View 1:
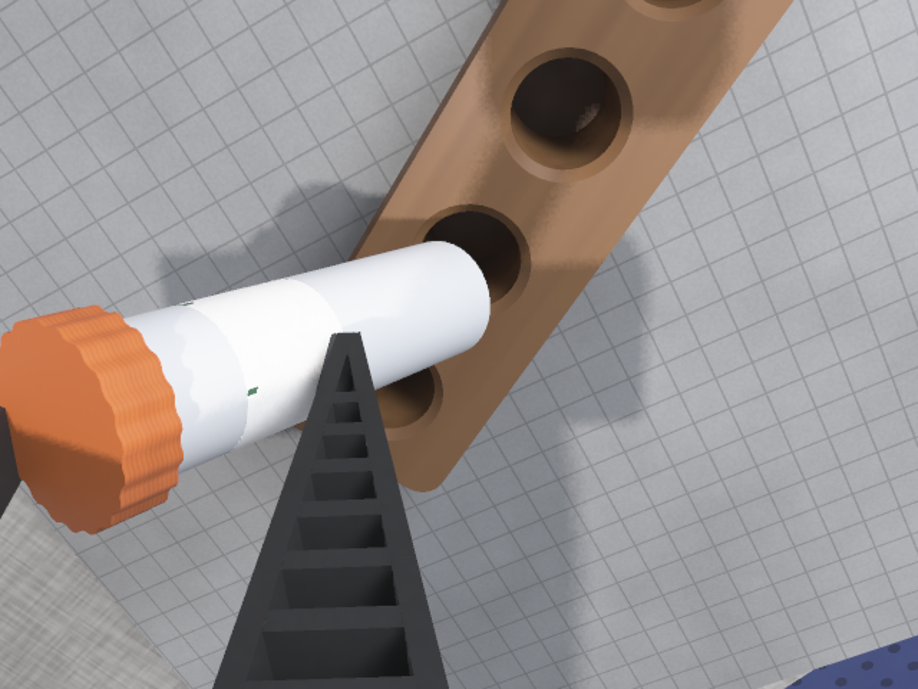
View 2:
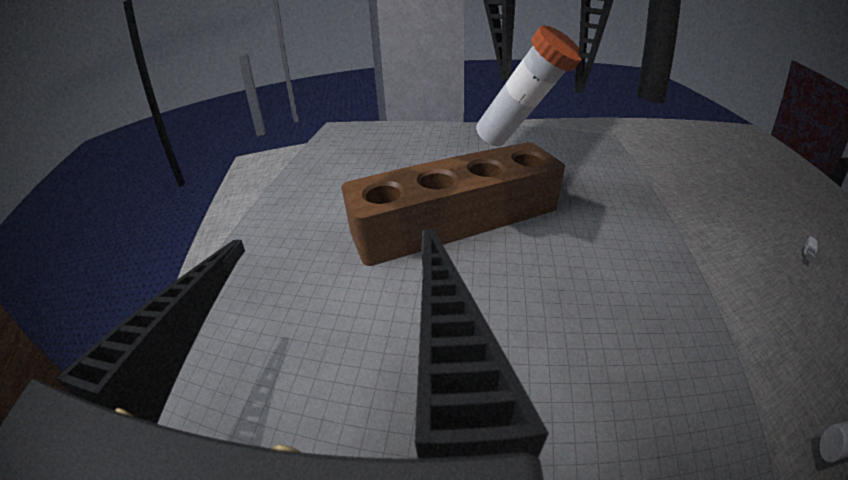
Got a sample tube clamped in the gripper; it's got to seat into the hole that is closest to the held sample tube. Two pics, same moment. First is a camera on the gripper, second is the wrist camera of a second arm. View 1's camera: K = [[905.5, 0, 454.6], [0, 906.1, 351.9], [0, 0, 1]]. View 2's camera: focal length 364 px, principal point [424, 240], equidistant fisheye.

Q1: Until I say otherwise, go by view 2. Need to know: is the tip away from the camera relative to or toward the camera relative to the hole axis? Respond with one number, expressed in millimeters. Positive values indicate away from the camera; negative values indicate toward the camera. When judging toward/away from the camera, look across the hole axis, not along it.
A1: -4

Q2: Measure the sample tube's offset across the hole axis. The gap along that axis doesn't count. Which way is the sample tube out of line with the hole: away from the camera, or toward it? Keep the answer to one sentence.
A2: It is out of line toward the camera.

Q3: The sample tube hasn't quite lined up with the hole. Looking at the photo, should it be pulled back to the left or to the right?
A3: It should be pulled back to the left.

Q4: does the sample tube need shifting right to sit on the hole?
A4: no

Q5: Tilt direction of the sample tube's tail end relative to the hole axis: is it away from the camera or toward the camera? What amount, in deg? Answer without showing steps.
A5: toward, 22 degrees

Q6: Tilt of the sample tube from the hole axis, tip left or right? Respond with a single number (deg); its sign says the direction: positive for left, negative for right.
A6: 26

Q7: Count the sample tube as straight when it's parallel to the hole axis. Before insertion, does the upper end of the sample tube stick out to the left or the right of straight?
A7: right
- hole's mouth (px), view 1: [469, 264]
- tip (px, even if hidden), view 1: [445, 297]
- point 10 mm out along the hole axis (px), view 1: [467, 281]
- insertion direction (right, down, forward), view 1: [0.05, -0.42, 0.90]
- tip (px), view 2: [490, 133]
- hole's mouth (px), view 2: [486, 167]
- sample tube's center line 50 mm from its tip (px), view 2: [535, 75]
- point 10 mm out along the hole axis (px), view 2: [486, 153]
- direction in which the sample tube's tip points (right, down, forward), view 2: [-0.33, 0.40, 0.86]
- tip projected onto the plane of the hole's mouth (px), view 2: [488, 170]
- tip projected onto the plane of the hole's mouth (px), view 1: [453, 250]

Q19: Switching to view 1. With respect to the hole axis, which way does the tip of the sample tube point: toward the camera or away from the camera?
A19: away

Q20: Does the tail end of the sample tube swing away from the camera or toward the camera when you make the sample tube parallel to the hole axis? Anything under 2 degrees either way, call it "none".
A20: away
